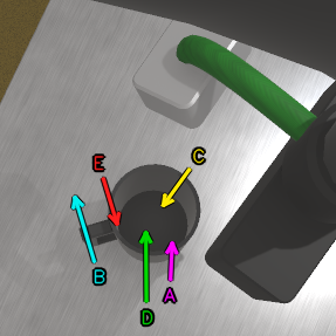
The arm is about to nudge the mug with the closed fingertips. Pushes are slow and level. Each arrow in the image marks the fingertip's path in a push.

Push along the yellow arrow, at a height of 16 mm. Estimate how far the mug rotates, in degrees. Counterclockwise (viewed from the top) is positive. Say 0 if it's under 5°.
0
